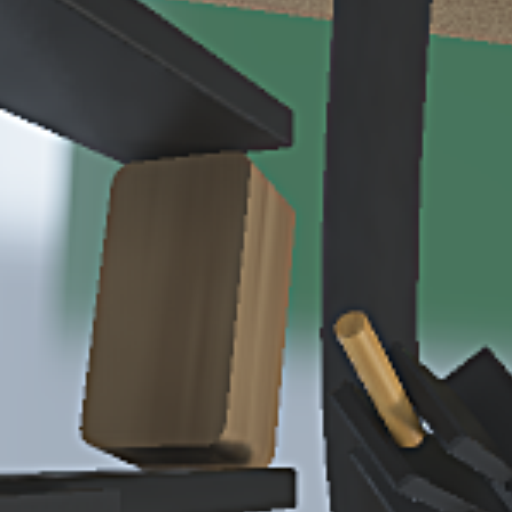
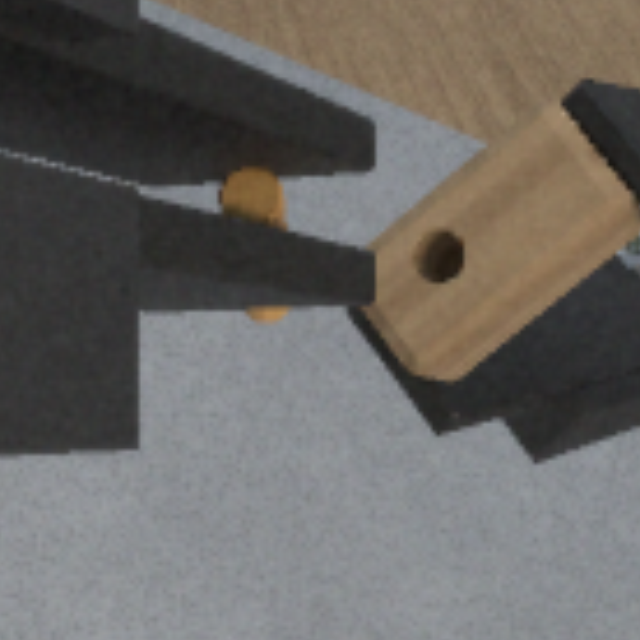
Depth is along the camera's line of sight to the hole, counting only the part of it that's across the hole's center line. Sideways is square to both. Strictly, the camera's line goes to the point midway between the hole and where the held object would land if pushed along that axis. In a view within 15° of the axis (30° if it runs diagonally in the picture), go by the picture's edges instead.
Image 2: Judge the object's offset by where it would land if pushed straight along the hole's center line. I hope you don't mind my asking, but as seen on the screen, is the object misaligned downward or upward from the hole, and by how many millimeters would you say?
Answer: Downward, 11.1 mm
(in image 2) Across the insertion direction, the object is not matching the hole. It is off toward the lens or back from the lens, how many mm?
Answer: Back from the lens, 3.3 mm.
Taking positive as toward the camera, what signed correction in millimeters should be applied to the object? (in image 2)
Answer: +3.3 mm
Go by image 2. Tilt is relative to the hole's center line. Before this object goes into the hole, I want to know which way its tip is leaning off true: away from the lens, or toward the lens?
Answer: Away from the lens
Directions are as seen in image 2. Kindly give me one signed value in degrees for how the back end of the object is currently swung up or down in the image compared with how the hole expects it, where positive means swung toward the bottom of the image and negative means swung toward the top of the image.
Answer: -16°
